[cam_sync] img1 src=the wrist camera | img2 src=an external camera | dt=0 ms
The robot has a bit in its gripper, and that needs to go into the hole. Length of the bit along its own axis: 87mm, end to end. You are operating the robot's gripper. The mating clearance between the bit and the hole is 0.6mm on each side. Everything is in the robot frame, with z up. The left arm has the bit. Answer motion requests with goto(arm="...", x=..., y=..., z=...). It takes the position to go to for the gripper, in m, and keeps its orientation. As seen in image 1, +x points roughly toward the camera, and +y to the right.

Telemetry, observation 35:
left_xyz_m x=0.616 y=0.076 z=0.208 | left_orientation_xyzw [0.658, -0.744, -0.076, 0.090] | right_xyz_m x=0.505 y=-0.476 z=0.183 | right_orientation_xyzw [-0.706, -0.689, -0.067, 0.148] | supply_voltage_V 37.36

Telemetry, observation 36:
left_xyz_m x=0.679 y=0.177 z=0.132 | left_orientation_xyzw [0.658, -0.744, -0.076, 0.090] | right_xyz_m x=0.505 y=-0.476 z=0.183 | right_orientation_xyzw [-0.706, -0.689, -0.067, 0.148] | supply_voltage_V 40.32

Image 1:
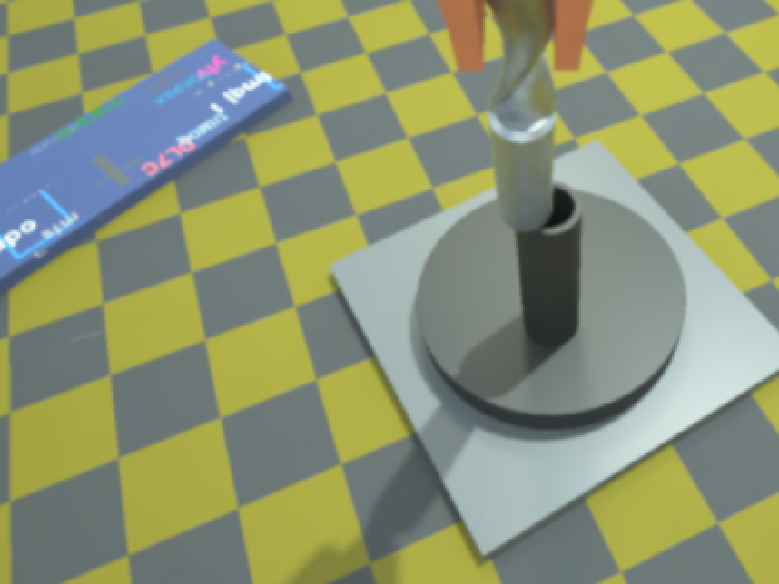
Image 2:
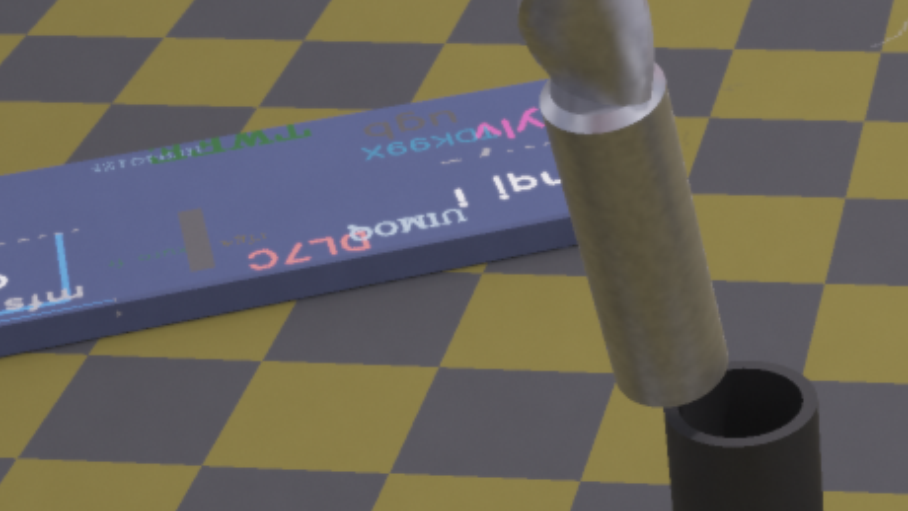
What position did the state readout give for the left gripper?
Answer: x=0.679 y=0.177 z=0.132
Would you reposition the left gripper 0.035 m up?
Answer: goto(arm="left", x=0.679, y=0.177, z=0.167)
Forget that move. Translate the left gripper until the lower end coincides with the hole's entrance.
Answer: goto(arm="left", x=0.675, y=0.182, z=0.127)
